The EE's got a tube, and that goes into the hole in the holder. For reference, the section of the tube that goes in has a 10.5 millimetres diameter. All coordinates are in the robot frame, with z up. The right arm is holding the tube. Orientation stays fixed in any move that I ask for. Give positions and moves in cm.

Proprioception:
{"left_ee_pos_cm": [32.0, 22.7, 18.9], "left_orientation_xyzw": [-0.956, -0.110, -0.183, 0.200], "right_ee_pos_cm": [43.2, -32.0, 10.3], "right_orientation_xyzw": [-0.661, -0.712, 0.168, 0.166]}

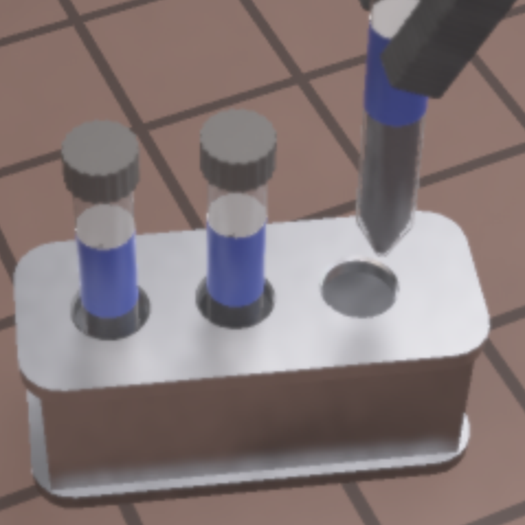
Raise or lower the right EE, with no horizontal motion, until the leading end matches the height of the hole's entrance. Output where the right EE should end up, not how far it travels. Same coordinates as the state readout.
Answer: [43.2, -32.0, 9.1]

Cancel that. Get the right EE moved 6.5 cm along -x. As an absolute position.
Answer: [36.7, -32.0, 10.3]
